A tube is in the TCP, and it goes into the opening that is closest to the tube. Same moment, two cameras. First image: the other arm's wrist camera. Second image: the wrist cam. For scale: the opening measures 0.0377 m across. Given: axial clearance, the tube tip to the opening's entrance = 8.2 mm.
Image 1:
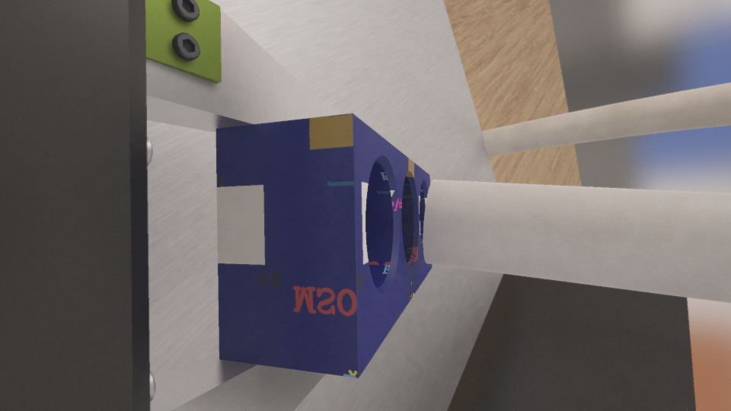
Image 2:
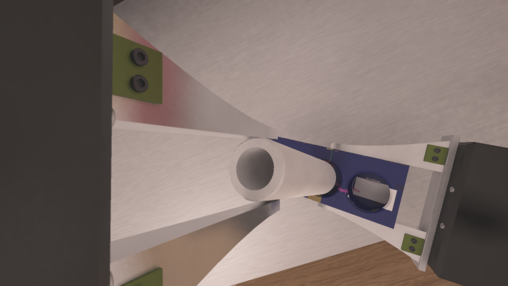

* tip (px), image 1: (431, 221)
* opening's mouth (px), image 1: (411, 219)
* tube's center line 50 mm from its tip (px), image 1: (562, 233)
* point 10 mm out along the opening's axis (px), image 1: (434, 219)
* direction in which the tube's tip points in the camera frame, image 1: [-0.94, -0.07, 0.34]
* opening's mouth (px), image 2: (322, 178)
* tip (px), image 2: (318, 177)
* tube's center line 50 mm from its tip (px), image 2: (303, 175)
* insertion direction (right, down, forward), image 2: [0.55, 0.07, 0.83]
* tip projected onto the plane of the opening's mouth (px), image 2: (320, 176)
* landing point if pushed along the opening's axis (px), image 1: (412, 221)
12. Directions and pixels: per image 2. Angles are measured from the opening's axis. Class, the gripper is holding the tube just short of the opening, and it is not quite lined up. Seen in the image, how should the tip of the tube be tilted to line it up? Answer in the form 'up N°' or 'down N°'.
up 4°
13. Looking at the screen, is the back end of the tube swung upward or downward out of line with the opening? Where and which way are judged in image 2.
upward
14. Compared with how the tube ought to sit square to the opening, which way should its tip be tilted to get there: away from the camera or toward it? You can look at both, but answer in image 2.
Toward it
